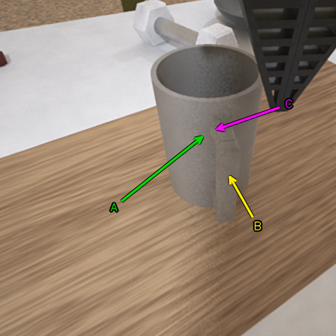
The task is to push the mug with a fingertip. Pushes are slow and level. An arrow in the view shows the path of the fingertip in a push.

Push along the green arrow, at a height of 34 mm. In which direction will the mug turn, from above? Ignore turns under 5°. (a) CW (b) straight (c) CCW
a
